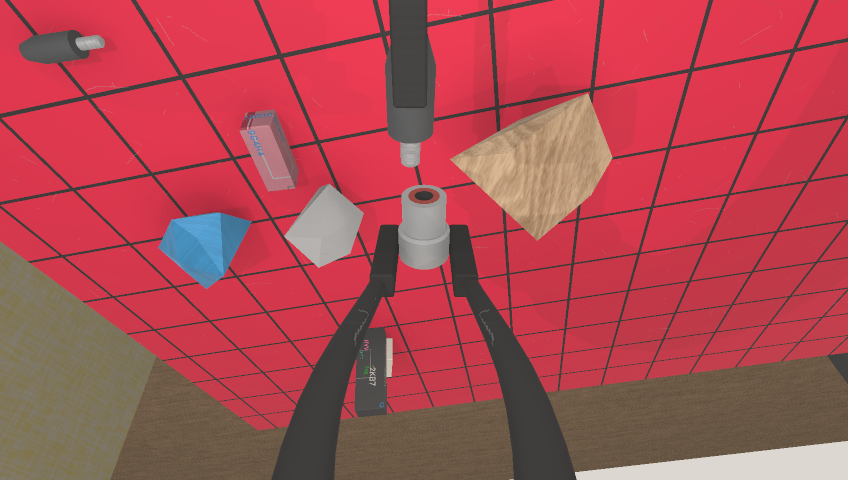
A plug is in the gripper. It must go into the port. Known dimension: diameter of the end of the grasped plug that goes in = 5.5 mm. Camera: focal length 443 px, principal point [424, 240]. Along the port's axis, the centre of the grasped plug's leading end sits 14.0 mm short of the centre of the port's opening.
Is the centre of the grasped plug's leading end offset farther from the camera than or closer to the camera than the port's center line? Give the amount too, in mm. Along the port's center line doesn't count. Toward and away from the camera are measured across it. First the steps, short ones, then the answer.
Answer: Tip at [410, 163], port at [424, 195]
Gap along the axis ≈ 14.0 mm
Pushed straight in, it lands at [411, 205]
Its miss has a component of 9.2 px closer to the camera
Scale that way ≈ 1.67 px/mm
Offset = 9.2 / 1.67 = 5.5 mm
Answer: Closer, 5.5 mm
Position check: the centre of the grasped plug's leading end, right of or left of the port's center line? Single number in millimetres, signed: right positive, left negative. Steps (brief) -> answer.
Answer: Tip at [410, 163], port at [424, 195]
Gap along the axis ≈ 14.0 mm
Pushed straight in, it lands at [411, 205]
Its miss has a component of 12.8 px left
Scale that way ≈ 3.21 px/mm
Offset = 12.8 / 3.21 = 4.0 mm
Answer: -4.0
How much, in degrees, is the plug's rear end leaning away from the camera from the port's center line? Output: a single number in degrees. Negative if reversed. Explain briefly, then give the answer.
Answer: If it were straight, the plug would be seen about 63° from end-on
It's seen about 53° from end-on
Its rear end leans 63 - 53 = 10° closer to the camera, so its tip points farther from the camera
Answer: -10
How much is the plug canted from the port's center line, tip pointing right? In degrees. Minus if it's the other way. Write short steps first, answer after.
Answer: Tip at [410, 163]
10 mm back along its center line: [410, 133]
If it were straight, that would be at [409, 130]
The difference has a component of 0.8 px right
At about 3.67 px/mm, that's 0.8 / 3.67 = 0.2 mm
Its rear end leans asin(0.2 / 10) = 1° that way, so its tip points left
Answer: -1
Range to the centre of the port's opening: 14.1 cm
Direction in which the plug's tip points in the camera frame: [-0.02, 0.69, 0.73]
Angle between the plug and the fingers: 10°
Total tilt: 10°
